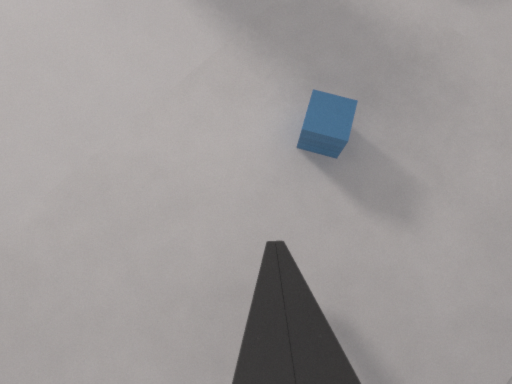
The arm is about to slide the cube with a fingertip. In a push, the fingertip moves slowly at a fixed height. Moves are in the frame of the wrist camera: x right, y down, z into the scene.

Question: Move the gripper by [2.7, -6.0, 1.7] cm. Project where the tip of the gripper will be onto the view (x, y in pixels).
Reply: [322, 132]

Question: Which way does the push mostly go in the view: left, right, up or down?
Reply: up

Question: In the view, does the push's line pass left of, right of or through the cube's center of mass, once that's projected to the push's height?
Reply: Through it

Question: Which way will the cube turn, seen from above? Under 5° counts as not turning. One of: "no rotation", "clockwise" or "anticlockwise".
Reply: no rotation
